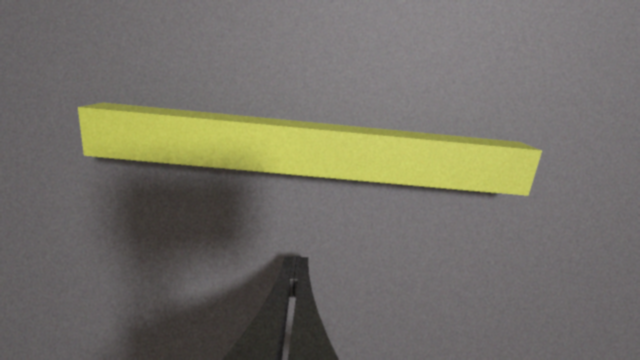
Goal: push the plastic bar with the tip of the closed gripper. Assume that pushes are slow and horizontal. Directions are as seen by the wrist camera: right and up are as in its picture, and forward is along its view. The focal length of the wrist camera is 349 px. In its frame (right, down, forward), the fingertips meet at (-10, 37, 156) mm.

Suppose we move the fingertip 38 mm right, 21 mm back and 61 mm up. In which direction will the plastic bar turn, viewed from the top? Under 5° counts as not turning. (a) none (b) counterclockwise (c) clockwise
b
